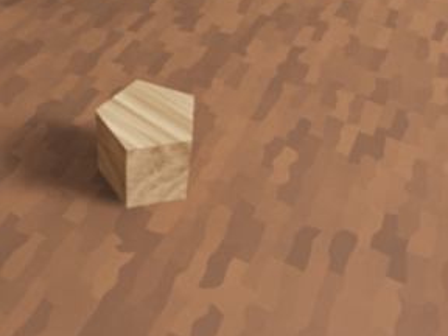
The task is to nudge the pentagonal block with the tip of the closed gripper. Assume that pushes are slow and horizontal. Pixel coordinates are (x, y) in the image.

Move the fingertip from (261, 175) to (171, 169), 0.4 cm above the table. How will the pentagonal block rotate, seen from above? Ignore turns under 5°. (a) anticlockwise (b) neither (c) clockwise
b

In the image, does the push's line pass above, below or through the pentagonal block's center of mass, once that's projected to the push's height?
Through it

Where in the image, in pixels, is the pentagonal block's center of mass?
(147, 144)
